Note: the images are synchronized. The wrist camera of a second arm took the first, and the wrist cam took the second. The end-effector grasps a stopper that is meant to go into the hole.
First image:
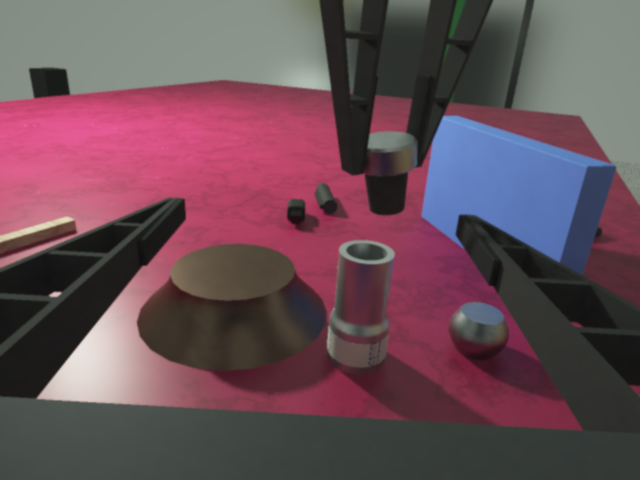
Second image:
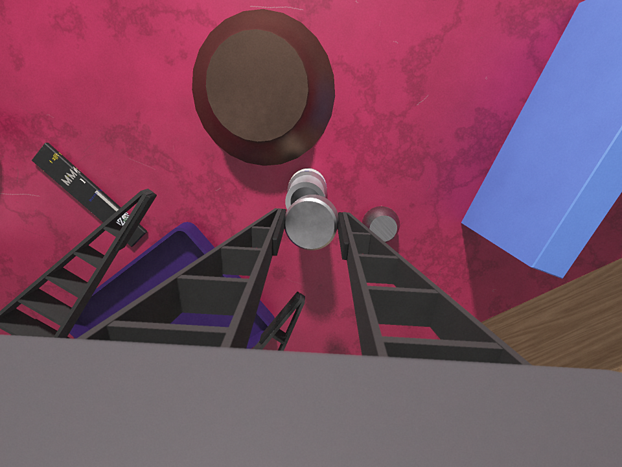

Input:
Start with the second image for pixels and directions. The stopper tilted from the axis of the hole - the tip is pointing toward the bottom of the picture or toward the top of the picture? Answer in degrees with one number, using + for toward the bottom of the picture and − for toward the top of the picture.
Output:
+1
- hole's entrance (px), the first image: (366, 251)
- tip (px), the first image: (386, 207)
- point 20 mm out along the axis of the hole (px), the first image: (371, 205)
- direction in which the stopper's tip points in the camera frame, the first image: [0.09, 0.88, 0.47]
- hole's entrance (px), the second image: (305, 202)
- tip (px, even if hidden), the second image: (319, 210)
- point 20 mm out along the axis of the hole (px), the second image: (304, 210)
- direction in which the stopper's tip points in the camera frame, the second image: [0.18, -0.29, 0.94]
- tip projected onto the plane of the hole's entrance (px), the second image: (319, 203)
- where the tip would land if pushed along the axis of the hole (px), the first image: (382, 248)

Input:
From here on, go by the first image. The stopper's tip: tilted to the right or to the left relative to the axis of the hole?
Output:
right

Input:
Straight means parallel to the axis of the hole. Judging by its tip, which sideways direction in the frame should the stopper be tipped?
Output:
Left
